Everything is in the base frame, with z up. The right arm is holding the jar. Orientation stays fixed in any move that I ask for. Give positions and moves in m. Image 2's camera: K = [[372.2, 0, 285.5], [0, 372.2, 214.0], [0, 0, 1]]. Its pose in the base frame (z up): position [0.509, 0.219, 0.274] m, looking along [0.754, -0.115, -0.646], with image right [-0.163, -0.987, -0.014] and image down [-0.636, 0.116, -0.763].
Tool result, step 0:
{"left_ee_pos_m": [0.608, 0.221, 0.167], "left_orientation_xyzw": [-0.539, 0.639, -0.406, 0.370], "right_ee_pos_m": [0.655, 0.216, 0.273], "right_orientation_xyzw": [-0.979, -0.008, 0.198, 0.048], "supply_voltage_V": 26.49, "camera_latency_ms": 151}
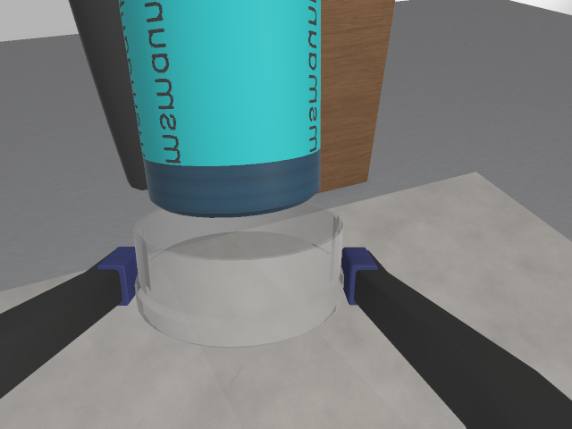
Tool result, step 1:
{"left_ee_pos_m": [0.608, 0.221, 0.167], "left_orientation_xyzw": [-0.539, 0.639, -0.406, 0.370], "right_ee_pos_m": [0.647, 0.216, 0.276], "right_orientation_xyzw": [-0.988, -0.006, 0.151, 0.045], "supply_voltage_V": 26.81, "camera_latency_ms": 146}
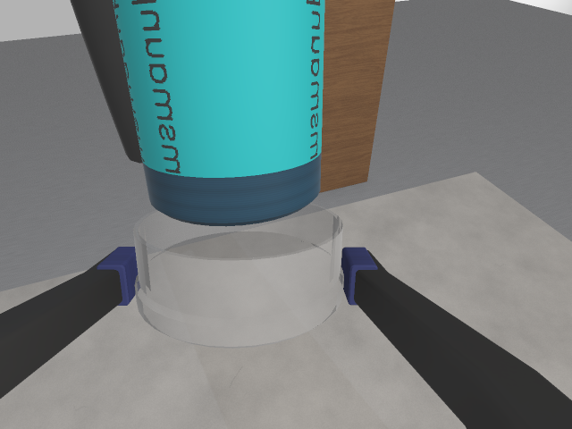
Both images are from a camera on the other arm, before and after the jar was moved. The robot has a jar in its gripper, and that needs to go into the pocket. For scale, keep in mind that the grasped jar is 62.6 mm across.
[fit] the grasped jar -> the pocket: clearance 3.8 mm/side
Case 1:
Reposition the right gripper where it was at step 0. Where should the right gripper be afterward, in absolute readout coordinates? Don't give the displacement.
[0.655, 0.216, 0.273]
